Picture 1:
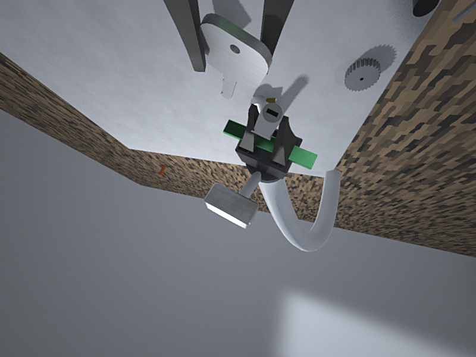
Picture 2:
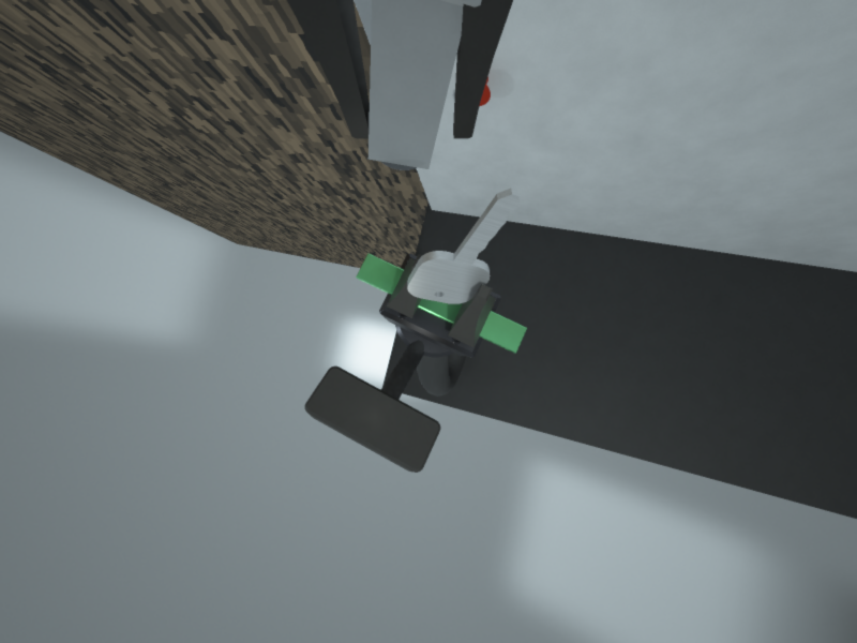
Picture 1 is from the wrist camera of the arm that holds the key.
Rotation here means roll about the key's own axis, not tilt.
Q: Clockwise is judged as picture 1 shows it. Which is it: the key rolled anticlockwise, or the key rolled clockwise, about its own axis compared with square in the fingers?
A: Clockwise
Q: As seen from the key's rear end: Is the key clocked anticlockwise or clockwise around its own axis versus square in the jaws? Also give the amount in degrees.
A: 23° clockwise
